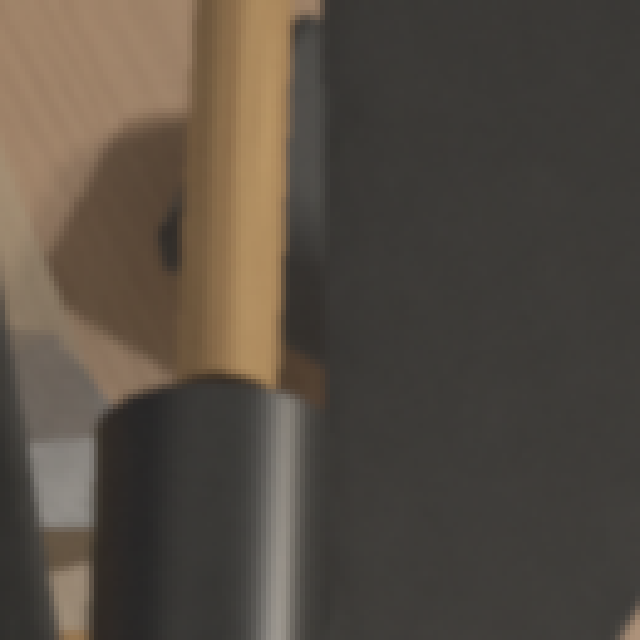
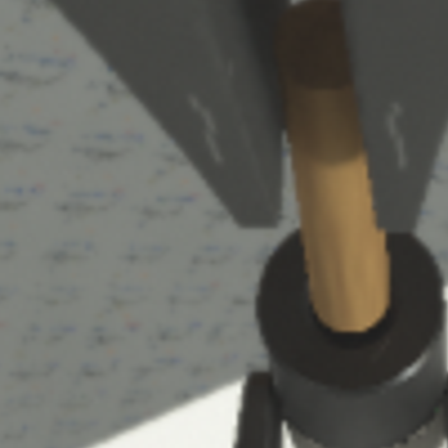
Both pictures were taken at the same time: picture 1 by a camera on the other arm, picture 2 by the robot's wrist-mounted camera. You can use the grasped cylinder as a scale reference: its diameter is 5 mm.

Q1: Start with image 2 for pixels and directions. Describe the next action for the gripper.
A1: It's lined up and straight, so push it straight in.
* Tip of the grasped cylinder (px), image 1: (225, 395)
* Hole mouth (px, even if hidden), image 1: (223, 435)
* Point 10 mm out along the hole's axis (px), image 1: (230, 248)
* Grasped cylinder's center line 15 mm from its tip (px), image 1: (237, 118)
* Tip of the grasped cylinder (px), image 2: (350, 295)
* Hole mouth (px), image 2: (351, 301)
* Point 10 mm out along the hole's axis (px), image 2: (345, 260)
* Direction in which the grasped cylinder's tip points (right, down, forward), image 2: [-0.07, 0.26, 0.96]
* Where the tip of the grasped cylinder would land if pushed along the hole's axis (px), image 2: (351, 303)
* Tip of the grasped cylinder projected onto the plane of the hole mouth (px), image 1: (223, 434)
